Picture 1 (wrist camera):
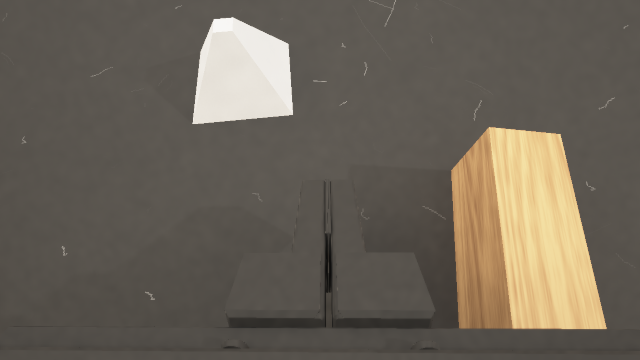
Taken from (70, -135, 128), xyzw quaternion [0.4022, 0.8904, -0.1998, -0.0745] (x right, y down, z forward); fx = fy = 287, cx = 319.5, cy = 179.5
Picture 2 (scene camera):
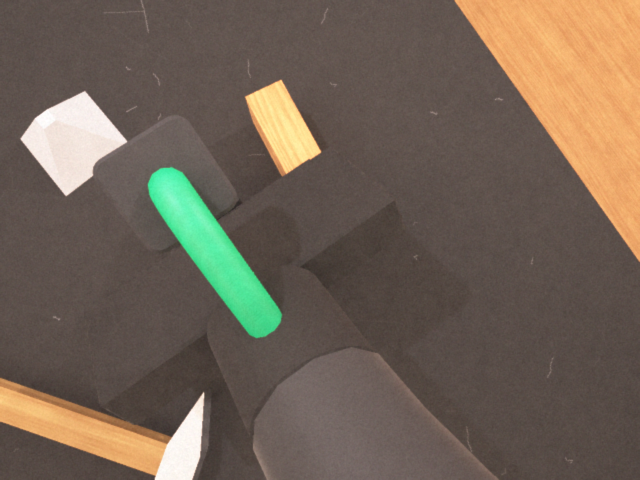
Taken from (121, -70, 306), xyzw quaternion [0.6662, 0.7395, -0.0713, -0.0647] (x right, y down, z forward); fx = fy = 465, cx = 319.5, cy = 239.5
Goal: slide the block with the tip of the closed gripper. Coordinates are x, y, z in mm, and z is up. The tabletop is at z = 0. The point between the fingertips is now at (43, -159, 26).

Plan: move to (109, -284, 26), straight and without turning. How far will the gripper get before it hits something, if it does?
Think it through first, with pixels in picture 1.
Path of the gripper's tip: (327, 206) to (13, 135)
Height above the table: 26 mm to 26 mm
Nothing is in the way.
Answer: All the way
